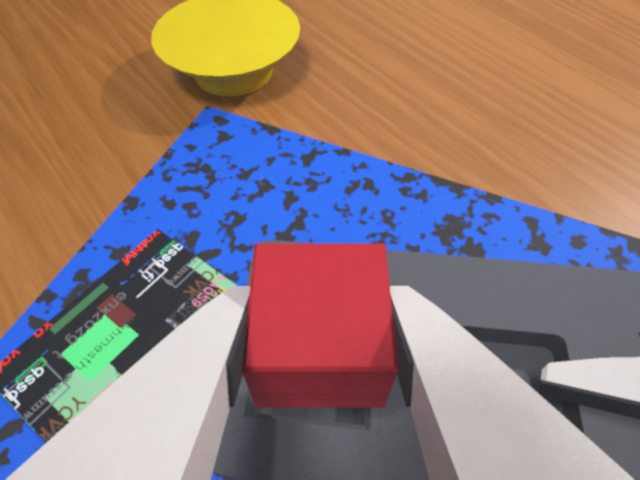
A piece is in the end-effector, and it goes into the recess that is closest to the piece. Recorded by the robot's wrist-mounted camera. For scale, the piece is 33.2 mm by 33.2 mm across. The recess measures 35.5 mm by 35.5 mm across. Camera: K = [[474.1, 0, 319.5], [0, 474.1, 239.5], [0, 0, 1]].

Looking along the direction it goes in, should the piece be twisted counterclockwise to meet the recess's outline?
No.
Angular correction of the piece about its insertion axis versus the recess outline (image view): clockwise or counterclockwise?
clockwise
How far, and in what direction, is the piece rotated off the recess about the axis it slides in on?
6 degrees counterclockwise
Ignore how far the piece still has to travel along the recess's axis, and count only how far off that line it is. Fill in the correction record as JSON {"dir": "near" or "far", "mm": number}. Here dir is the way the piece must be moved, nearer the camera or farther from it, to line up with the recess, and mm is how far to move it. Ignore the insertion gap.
{"dir": "far", "mm": 5.9}
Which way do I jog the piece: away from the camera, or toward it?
away
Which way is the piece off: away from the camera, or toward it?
toward
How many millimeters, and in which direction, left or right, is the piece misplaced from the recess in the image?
2.1 mm, right
